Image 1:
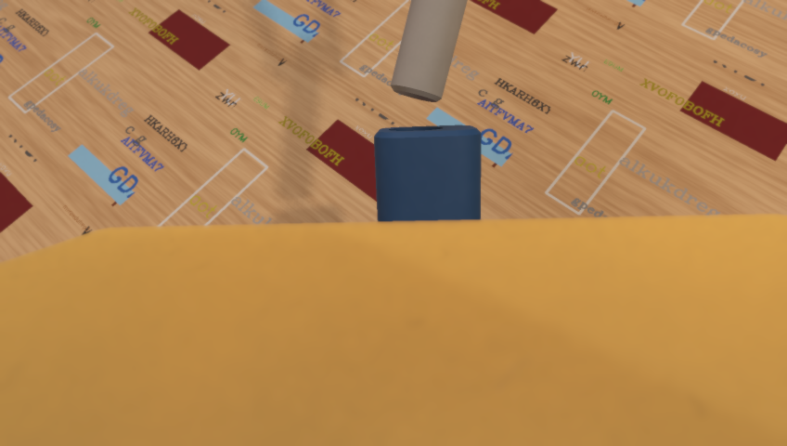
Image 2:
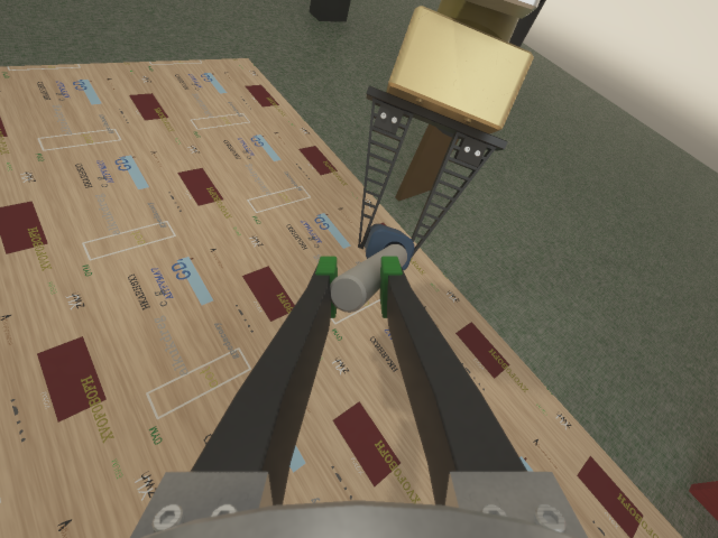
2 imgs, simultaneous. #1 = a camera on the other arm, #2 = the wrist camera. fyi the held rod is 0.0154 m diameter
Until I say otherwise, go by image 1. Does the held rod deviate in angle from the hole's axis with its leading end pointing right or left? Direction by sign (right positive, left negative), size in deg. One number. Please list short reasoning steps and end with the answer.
Leading end at (414, 96)
20 mm back along its center line: (432, 26)
If it were straight, that would be at (413, 23)
The difference has a component of 19.5 px right
At about 3.53 px/mm, that's 19.5 / 3.53 = 5.5 mm
Its back end leans asin(5.5 / 20) = 16° that way, so its leading end points left
Answer: -16
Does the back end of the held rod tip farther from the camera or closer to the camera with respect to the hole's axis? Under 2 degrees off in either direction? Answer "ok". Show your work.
If it were straight, the held rod would be seen about 90° from end-on
It's seen about 96° from end-on
Its back end leans 96 - 90 = 6° farther from the camera, so its leading end points closer to the camera
Answer: farther
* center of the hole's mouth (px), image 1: (415, 128)
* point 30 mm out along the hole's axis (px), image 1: (413, 20)
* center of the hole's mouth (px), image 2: (394, 253)
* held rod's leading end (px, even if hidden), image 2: (395, 255)
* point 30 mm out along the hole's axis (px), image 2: (399, 260)
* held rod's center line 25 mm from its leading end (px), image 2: (387, 262)
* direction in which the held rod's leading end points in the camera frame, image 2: [0.29, -0.19, 0.94]
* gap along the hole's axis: 9.3 mm
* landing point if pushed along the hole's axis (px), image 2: (394, 253)
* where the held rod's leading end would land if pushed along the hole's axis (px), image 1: (415, 128)
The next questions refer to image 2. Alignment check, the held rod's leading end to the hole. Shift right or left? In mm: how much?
0.0 mm
